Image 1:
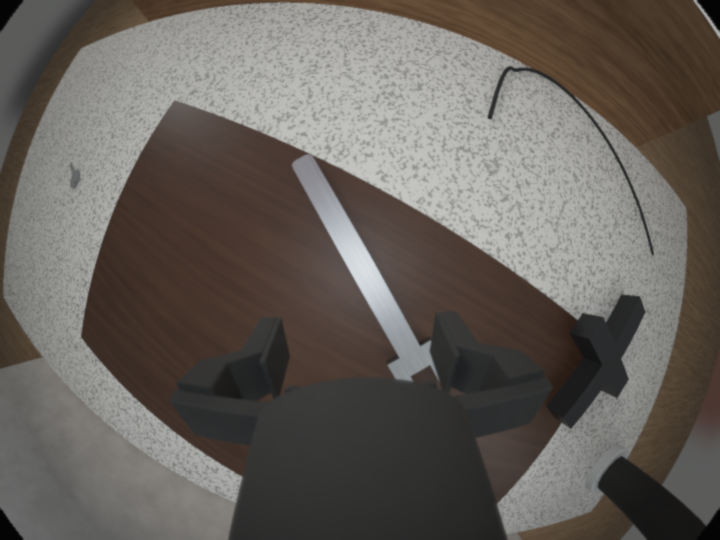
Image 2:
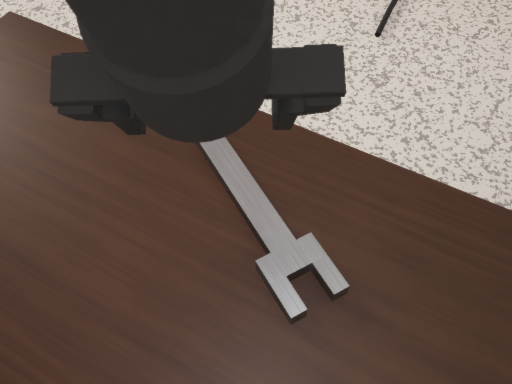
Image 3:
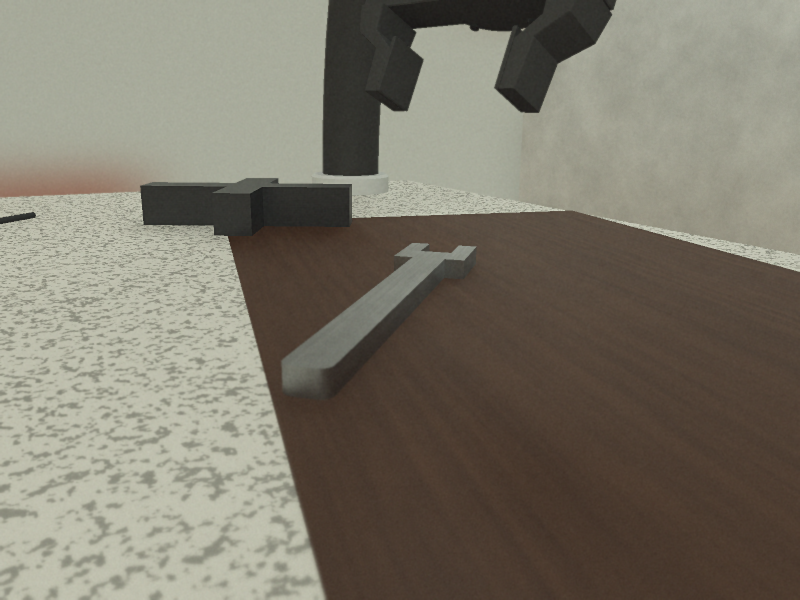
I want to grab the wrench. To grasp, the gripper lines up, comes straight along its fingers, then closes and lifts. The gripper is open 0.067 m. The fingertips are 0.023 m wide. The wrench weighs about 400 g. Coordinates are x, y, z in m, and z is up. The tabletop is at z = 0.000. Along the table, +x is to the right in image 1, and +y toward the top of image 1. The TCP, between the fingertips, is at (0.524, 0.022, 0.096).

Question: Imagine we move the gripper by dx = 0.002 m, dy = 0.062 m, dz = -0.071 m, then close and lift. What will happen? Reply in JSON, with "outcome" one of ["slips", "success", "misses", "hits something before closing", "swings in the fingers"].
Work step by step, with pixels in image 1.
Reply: Open fingertips: (315, 226) and (408, 224)
Their height above the table: 0.025 m
Way in: clear.
Between the pads: nothing. They close 0.010 m short of it.
Answer: {"outcome": "misses"}
